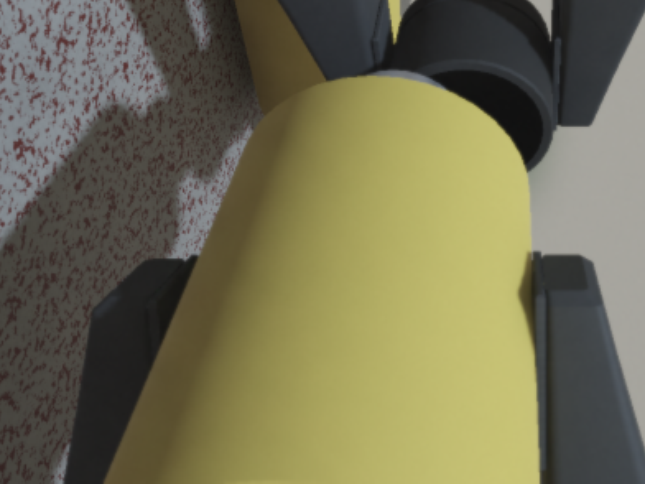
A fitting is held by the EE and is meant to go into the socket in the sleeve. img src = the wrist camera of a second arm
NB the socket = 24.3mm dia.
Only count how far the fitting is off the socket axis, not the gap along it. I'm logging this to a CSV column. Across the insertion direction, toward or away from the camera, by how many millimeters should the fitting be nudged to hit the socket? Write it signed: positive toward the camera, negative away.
-1.5
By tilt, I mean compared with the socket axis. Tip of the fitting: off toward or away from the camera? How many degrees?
Away, 5°
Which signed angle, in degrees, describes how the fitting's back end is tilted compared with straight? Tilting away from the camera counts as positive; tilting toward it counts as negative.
-5°
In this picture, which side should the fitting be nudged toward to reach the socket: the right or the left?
It should be nudged toward the right.
